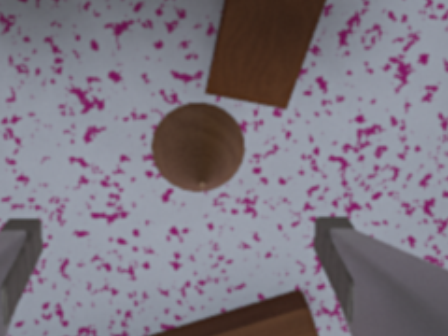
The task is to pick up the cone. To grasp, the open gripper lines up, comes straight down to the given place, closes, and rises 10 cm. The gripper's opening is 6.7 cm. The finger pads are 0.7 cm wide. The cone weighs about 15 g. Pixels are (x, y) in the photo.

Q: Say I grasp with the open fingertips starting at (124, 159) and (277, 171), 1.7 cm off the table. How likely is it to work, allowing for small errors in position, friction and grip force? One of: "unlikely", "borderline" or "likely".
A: likely
